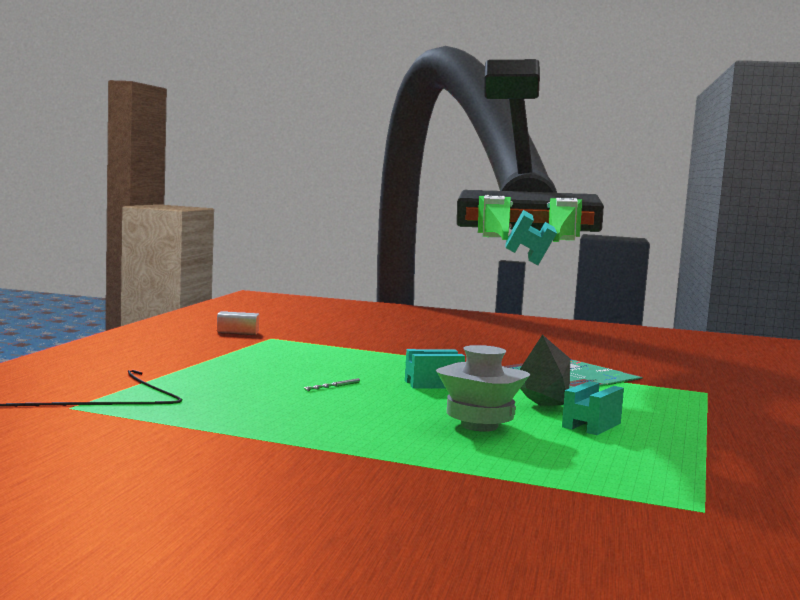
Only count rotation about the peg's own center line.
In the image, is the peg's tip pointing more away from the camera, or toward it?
toward
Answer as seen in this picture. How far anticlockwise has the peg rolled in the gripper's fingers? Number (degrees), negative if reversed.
-27
